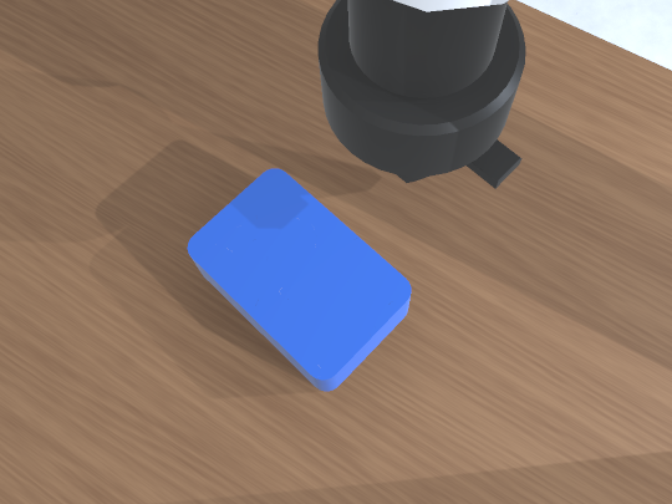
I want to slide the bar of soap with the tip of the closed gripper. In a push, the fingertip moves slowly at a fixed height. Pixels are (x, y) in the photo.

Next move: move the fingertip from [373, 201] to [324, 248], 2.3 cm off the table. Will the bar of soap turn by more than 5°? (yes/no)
no
